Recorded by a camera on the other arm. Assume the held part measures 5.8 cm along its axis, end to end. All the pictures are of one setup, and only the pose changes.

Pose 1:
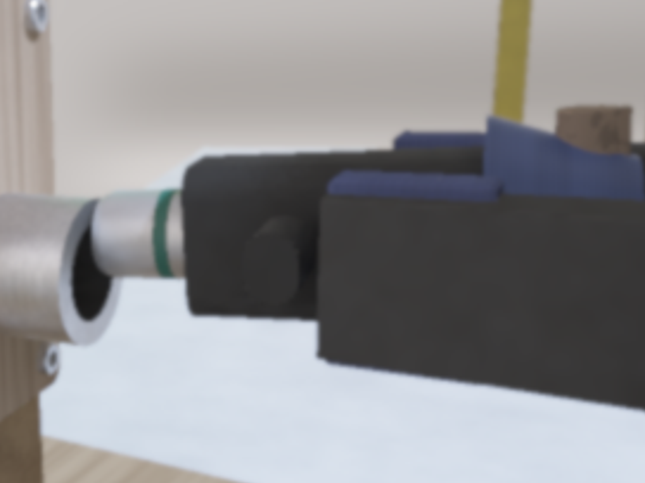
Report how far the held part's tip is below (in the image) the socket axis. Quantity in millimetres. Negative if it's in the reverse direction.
-5

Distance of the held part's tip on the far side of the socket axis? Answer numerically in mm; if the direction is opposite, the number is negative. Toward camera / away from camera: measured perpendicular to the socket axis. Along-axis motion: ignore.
1

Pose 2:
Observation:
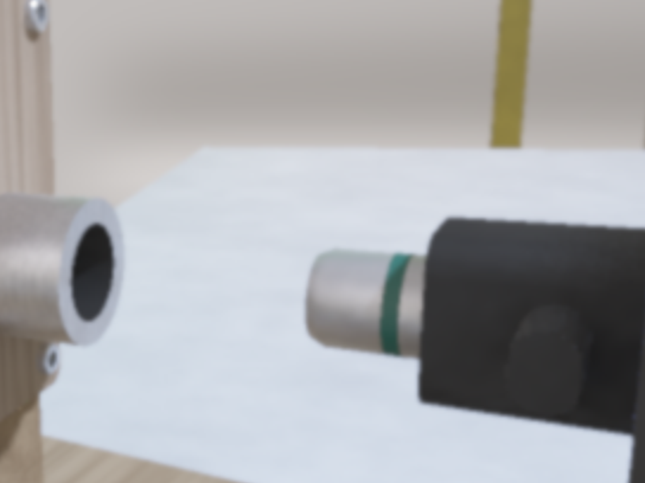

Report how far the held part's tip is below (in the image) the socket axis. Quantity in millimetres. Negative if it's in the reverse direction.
0

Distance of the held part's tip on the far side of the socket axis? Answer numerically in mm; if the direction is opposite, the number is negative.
0

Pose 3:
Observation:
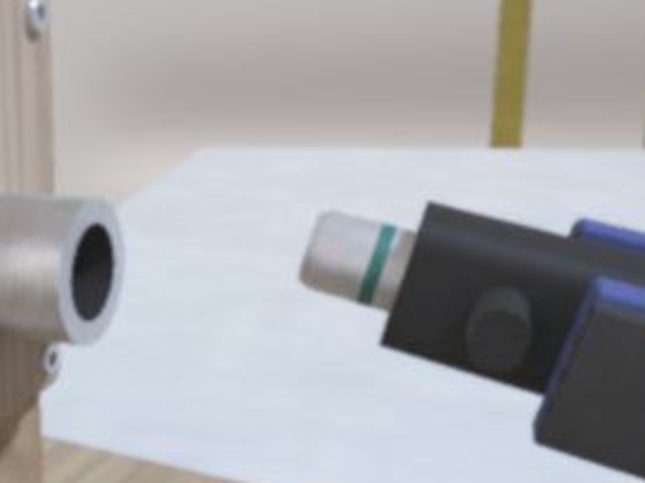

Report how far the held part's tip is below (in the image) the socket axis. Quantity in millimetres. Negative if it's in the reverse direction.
-6

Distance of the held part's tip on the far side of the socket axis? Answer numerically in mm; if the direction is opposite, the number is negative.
26

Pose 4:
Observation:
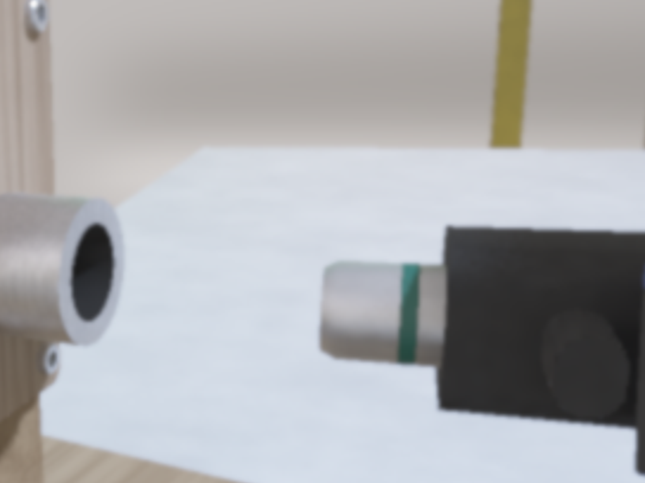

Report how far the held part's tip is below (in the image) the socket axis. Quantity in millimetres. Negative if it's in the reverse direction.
1

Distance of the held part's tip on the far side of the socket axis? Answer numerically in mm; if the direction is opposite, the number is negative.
1

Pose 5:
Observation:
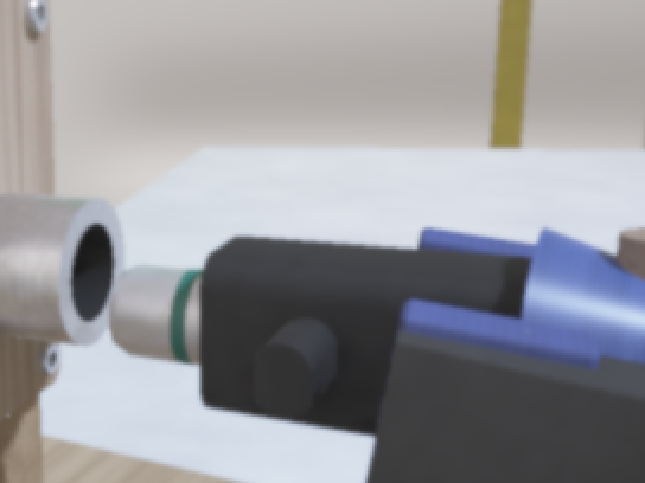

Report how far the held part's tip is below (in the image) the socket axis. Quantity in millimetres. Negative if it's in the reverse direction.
4

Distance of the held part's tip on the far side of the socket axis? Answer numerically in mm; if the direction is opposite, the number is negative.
-4

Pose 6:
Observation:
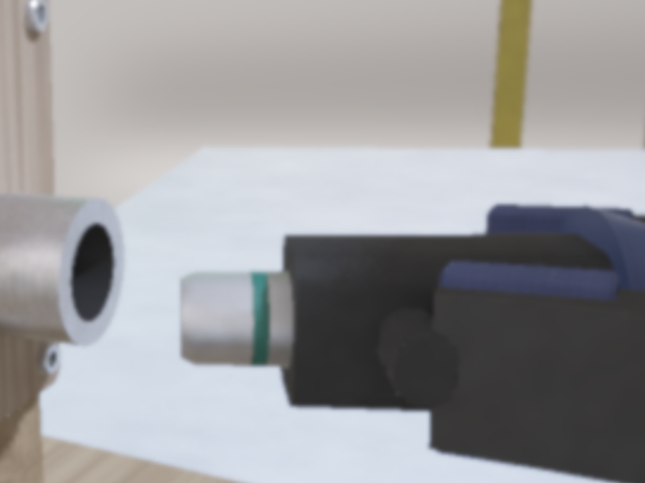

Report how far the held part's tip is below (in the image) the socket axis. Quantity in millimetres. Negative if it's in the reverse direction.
5

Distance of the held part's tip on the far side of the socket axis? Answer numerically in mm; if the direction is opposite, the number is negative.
-1

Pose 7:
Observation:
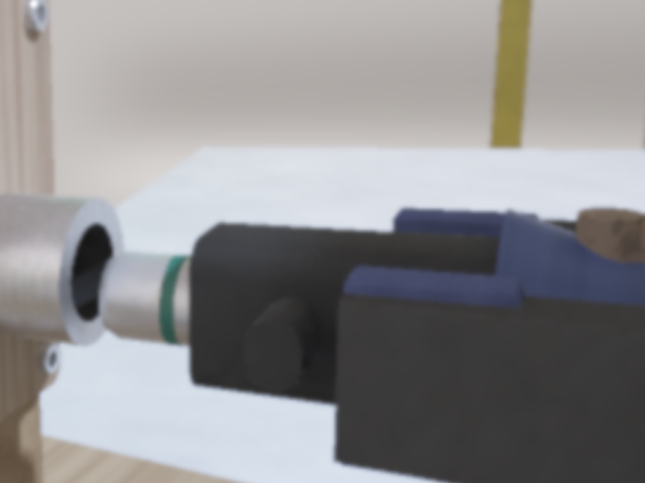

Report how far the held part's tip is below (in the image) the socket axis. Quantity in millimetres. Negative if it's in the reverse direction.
3

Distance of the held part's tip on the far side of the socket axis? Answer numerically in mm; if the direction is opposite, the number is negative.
1
